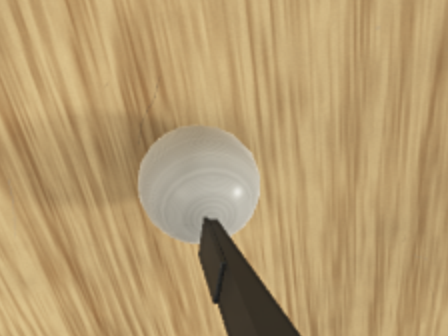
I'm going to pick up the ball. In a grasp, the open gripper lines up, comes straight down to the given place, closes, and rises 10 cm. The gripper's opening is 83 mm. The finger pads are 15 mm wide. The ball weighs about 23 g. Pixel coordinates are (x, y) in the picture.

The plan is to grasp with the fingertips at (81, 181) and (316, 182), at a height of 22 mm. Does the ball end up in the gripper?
Yes
